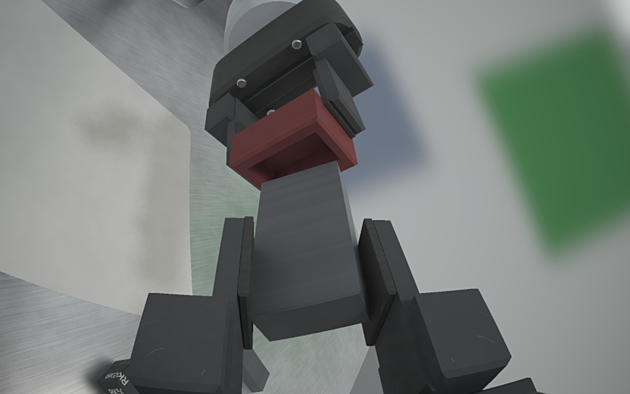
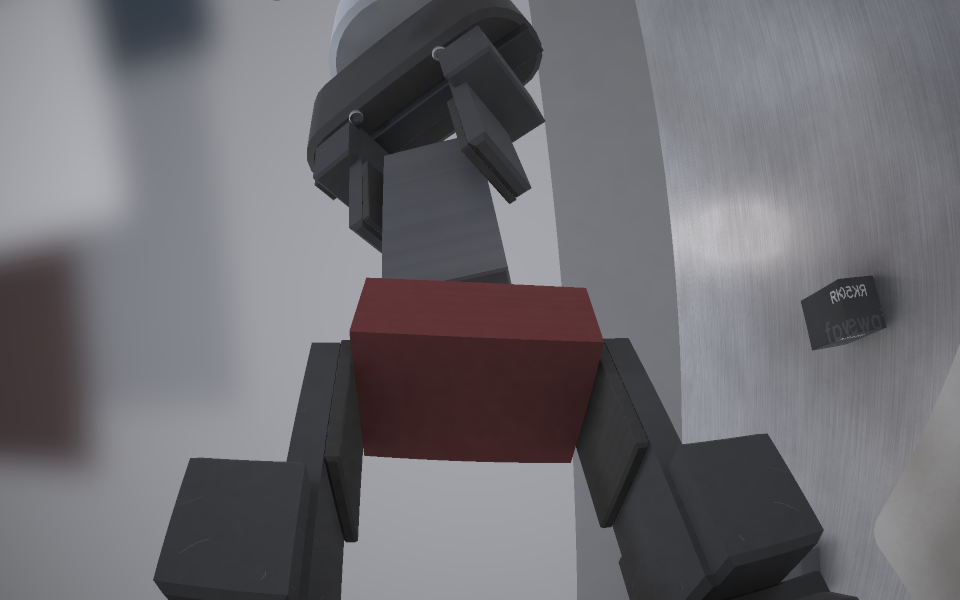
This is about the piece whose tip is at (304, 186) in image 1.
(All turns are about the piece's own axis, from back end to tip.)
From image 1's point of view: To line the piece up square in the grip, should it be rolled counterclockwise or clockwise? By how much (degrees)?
clockwise, 24°
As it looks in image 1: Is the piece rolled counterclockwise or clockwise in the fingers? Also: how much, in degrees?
counterclockwise, 24°
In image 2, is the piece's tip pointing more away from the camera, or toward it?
toward
